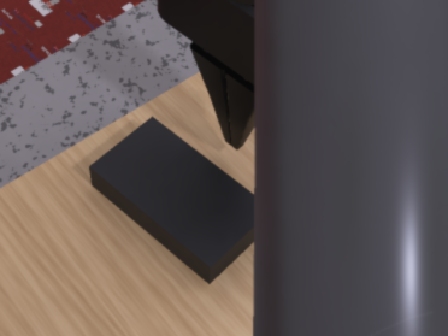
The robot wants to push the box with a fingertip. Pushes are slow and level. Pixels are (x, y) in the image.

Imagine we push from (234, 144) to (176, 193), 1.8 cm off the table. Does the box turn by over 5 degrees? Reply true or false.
false
